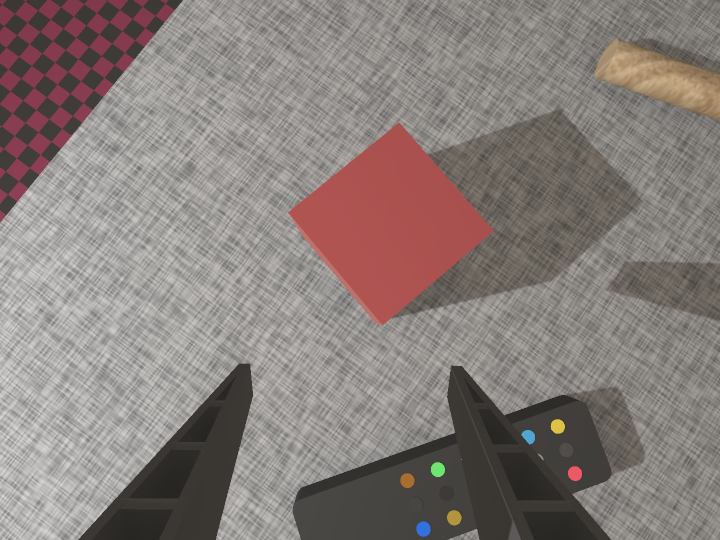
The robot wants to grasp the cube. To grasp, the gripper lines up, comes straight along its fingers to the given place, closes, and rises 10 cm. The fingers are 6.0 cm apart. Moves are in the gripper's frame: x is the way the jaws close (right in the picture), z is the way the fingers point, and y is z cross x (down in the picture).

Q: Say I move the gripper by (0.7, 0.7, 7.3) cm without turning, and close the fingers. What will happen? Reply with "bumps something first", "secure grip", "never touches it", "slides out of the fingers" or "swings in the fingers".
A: slides out of the fingers

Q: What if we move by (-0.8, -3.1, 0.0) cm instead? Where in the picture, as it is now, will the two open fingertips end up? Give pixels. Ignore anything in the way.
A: (212, 286) and (430, 289)

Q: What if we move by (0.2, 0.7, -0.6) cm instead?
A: (254, 411) and (455, 412)

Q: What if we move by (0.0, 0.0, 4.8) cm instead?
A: (276, 303) and (426, 305)

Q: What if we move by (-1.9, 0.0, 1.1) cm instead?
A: (198, 357) and (383, 359)

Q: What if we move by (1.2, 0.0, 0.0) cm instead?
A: (289, 380) and (486, 382)
